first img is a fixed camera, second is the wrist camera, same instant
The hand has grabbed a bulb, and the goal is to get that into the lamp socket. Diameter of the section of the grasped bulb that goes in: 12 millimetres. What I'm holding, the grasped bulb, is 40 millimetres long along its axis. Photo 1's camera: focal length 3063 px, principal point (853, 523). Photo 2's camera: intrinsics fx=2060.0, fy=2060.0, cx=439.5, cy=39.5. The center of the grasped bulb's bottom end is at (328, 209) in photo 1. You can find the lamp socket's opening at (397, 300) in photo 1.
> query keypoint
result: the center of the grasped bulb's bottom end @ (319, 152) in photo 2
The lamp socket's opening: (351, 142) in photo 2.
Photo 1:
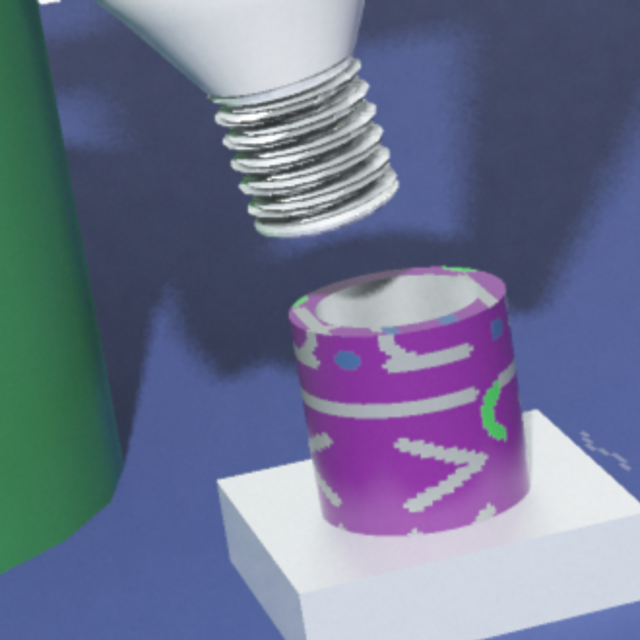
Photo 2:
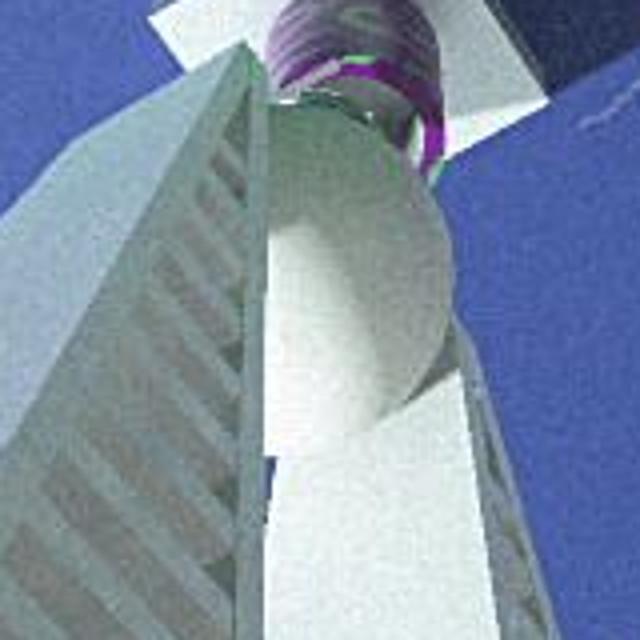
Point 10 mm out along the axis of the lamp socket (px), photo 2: (351, 196)
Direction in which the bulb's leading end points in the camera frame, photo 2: [0.05, -0.29, 0.96]
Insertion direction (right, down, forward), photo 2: [-0.04, -0.43, 0.90]

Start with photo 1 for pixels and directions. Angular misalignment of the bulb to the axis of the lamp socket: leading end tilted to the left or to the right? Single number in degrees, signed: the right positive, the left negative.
10

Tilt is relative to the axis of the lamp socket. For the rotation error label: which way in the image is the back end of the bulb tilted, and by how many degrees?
Left, 10°
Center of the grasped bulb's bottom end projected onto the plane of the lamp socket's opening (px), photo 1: (344, 313)
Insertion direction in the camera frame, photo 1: [0.08, 0.92, 0.38]

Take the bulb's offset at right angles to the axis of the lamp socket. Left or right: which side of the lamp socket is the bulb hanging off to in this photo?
left

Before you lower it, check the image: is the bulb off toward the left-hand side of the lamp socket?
Yes

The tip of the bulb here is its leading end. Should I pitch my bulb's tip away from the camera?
No.

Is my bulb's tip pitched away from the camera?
Yes.

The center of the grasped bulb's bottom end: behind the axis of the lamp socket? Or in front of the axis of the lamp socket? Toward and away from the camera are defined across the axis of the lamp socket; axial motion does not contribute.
In front
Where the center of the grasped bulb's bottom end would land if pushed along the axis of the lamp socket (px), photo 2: (321, 106)
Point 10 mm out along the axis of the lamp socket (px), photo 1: (379, 179)
